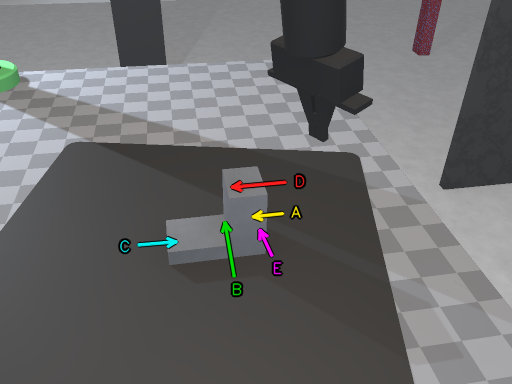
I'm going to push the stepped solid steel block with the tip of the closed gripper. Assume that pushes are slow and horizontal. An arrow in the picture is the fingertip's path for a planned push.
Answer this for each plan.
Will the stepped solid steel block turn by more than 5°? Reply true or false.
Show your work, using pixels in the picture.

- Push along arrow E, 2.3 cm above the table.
Center of mass: (230, 219)
Path: (271, 255) to (260, 230)
Looking along the push, its line passes 2.0 cm right of the center of mass.
Pushing on the right turns it counterclockwise.
Answer: true
